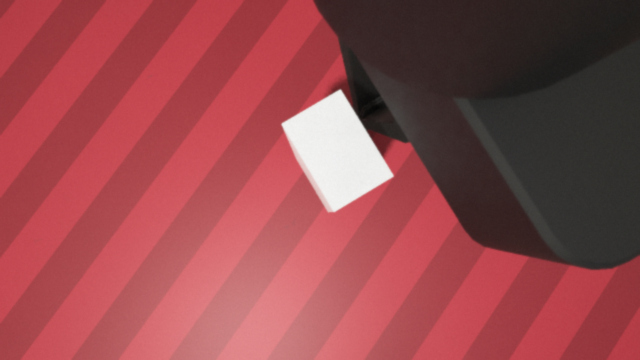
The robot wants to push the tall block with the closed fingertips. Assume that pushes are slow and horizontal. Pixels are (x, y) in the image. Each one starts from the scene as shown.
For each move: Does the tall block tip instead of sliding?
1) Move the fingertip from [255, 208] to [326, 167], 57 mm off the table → Yes
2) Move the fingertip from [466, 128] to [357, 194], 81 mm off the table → Yes
